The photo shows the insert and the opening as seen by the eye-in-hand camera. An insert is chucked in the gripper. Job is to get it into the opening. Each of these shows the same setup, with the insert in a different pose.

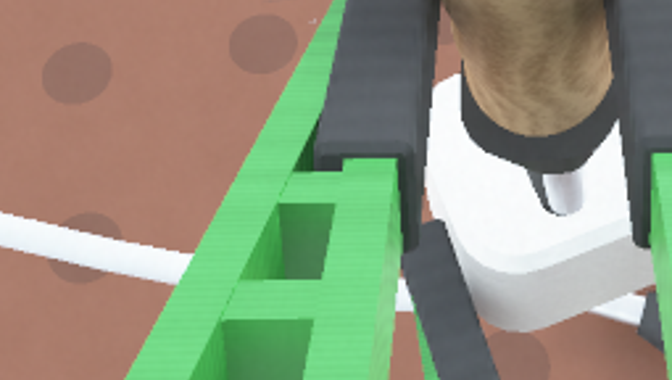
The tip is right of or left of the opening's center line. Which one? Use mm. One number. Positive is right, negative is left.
1.3
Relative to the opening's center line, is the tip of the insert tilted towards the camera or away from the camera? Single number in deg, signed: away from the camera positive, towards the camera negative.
5
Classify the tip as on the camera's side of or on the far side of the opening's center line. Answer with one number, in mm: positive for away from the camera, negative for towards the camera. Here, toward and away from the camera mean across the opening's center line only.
-3.5
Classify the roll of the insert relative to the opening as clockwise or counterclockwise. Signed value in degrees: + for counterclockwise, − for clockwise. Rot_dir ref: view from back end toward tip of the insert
-22
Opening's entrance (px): (555, 179)

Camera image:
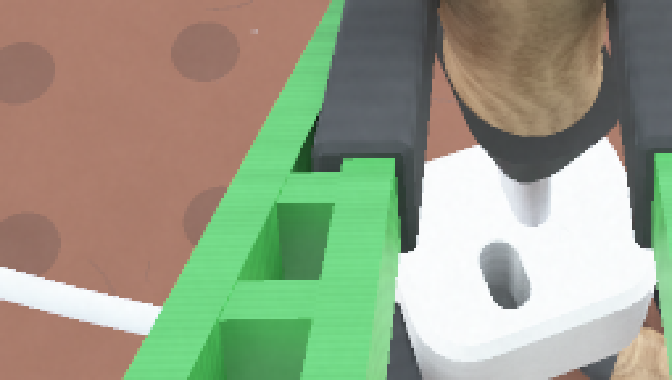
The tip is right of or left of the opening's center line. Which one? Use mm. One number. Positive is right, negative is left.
1.3
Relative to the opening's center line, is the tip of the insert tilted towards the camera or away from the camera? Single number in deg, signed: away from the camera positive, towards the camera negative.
1
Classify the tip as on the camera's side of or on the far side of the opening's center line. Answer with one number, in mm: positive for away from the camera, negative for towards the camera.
-1.8
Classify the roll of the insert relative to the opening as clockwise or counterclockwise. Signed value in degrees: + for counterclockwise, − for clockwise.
1
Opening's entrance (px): (504, 273)

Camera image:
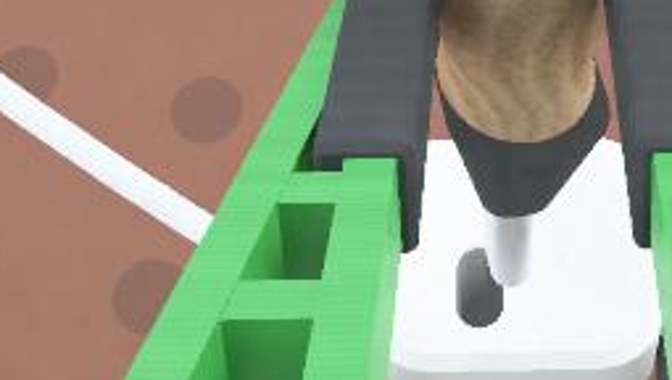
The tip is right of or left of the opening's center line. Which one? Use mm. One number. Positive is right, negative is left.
2.8
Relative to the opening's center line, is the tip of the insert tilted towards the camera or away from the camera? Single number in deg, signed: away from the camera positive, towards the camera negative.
-11
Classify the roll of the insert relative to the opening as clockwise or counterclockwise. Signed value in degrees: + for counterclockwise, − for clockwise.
12
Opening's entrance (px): (479, 286)

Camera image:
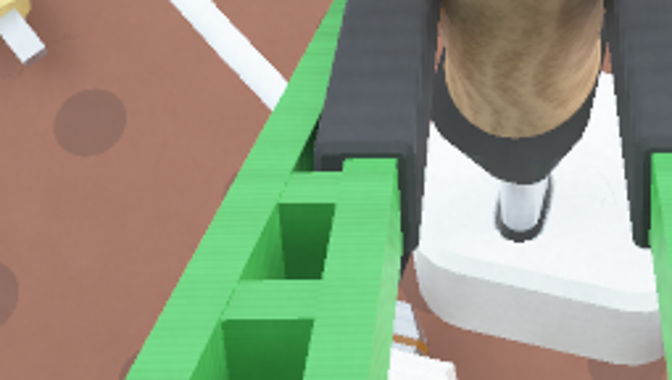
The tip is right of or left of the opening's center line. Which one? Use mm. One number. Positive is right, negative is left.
0.1
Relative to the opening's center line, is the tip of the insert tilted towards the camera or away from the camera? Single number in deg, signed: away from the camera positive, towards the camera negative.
0
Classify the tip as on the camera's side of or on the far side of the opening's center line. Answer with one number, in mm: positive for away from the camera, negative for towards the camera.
0.3
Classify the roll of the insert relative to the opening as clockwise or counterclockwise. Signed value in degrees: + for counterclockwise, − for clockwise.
0
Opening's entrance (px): (523, 202)

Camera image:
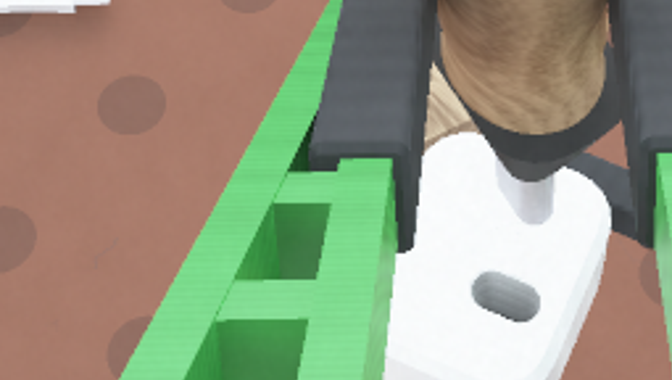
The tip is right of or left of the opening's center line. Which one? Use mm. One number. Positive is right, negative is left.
1.4
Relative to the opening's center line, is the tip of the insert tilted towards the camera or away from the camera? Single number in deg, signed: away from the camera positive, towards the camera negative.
0
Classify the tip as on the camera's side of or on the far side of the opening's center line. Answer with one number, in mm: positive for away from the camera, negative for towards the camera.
-0.5
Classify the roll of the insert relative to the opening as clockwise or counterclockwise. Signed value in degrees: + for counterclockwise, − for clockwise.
-34
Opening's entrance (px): (506, 295)

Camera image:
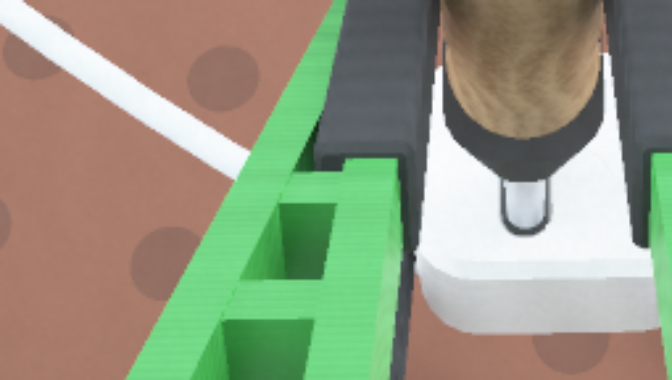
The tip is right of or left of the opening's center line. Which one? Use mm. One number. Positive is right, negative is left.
0.0
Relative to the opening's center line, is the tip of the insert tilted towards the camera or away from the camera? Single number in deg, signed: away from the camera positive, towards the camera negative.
0
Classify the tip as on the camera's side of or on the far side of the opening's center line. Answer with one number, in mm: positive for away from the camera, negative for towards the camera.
0.0
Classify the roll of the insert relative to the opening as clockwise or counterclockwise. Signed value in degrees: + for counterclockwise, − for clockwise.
0
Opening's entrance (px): (525, 195)
